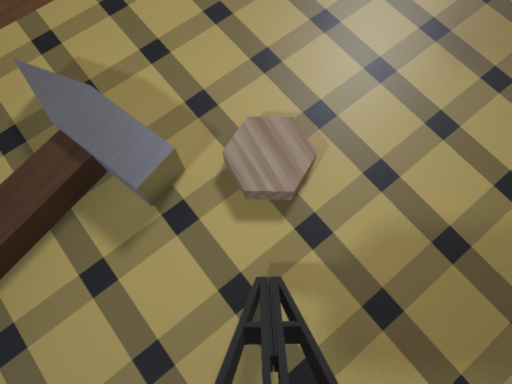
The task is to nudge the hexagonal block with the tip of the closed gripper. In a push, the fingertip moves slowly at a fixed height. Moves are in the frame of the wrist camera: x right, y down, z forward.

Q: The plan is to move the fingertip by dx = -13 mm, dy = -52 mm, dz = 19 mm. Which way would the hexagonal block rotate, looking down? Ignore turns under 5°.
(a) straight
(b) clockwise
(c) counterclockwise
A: b

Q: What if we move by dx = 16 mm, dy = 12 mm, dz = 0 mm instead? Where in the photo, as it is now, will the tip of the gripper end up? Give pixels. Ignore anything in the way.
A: [304, 310]

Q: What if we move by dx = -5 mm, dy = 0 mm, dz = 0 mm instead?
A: [256, 283]

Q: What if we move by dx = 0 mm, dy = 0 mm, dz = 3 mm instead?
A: [268, 282]

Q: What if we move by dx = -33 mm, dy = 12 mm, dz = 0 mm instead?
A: [193, 311]
